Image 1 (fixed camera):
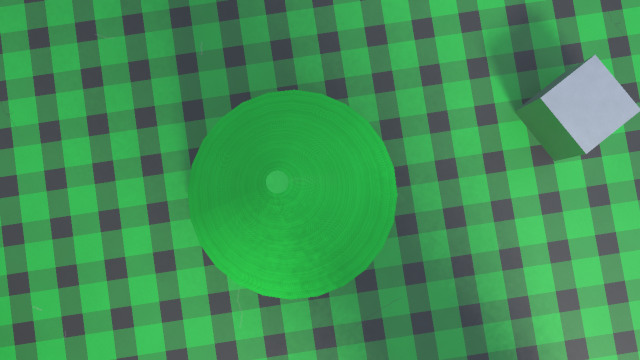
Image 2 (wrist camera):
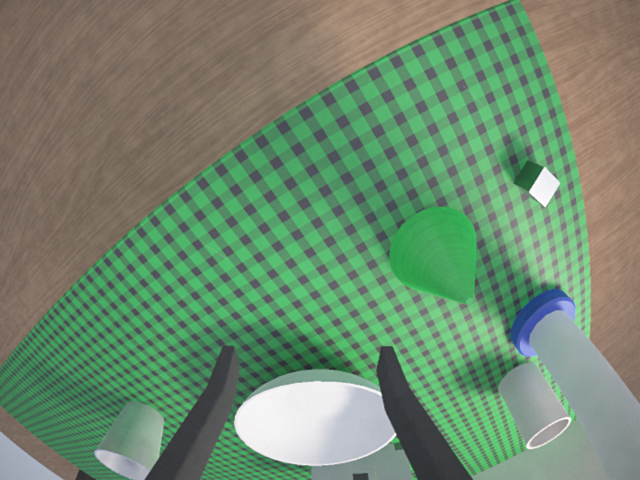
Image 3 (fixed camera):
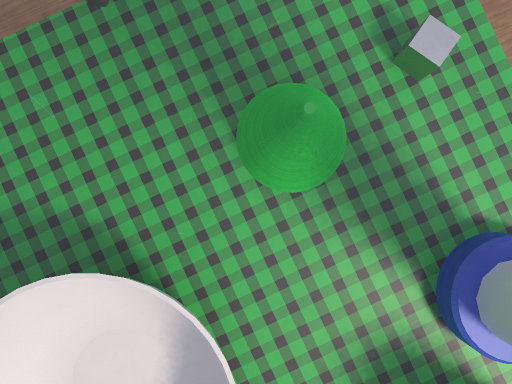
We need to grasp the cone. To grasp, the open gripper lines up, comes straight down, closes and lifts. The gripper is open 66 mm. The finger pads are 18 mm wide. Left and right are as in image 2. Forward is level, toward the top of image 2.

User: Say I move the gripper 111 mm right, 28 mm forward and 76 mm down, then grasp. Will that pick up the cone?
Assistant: No

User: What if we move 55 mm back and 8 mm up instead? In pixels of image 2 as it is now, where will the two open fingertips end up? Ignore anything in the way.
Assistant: (252, 433) and (368, 433)

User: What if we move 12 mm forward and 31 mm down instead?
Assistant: (244, 301) and (370, 301)

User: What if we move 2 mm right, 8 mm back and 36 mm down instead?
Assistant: (253, 324) and (368, 324)

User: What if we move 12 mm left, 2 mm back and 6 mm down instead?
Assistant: (216, 352) and (351, 355)
